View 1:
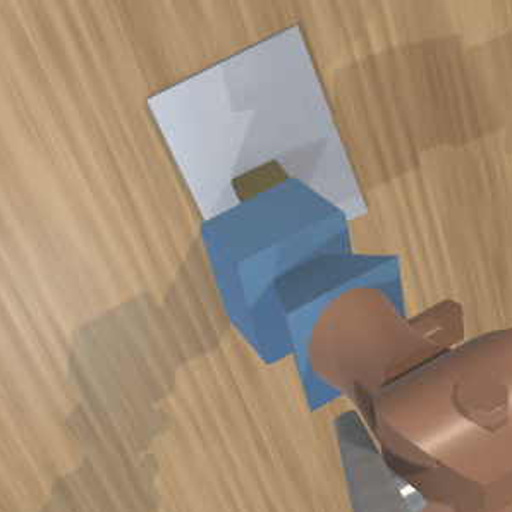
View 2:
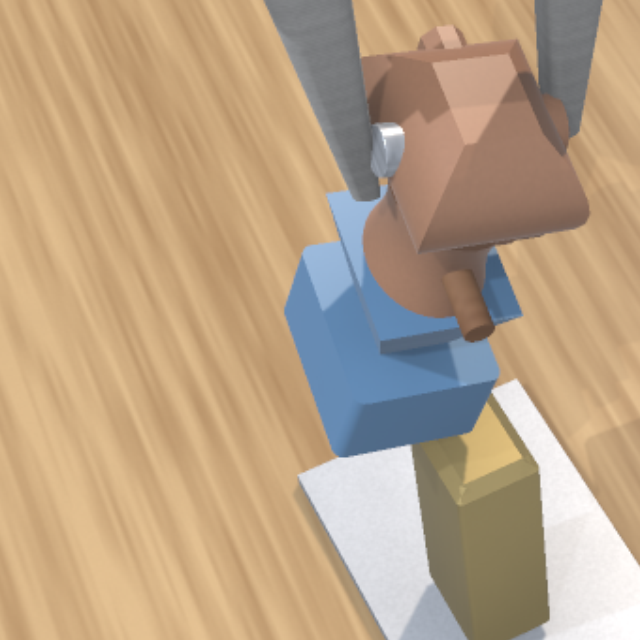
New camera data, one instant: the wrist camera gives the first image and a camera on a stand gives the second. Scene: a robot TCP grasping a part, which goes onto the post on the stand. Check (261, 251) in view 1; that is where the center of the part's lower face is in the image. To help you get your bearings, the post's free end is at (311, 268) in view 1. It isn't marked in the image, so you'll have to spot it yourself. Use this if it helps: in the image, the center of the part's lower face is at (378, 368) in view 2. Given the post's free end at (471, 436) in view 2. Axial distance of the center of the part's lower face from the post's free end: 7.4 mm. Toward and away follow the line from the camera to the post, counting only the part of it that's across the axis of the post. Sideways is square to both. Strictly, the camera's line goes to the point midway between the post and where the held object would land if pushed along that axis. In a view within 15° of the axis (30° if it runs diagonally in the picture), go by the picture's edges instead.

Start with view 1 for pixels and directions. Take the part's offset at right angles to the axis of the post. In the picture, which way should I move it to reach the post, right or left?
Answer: right

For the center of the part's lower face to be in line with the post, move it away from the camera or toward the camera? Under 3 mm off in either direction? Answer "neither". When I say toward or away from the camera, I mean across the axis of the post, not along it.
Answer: Away

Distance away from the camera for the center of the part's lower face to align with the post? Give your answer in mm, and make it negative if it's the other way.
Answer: 13.8

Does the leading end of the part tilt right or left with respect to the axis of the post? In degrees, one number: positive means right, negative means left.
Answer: -12

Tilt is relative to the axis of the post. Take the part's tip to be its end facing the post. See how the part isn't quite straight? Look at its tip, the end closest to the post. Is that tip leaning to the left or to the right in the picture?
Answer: Left

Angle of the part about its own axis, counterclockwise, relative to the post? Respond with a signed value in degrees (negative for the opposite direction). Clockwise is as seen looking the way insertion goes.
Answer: -6

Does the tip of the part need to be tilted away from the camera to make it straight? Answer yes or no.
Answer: yes

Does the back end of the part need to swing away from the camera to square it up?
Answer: No
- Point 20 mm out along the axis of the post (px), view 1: (341, 313)
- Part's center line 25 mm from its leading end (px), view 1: (332, 318)
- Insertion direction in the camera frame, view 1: [-0.04, -0.39, 0.92]
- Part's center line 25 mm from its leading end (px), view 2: (415, 277)
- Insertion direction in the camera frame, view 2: [0.01, 0.64, 0.76]
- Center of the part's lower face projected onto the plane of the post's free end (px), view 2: (383, 398)
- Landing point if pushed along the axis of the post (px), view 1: (253, 236)
